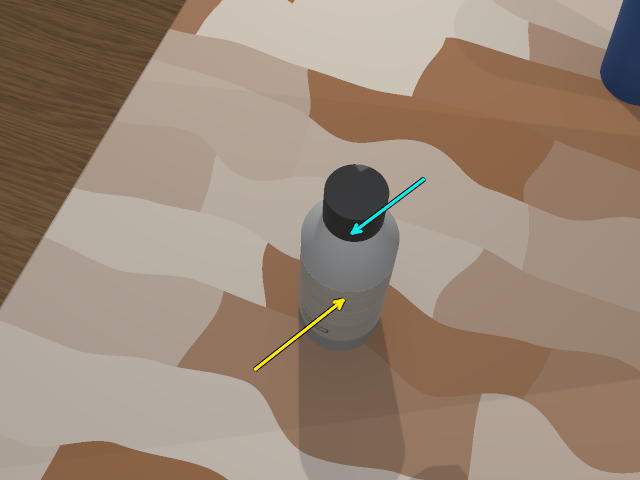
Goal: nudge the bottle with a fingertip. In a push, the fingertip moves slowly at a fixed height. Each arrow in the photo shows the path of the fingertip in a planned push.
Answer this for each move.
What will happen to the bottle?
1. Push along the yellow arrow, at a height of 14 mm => It slides along, and stays upright.
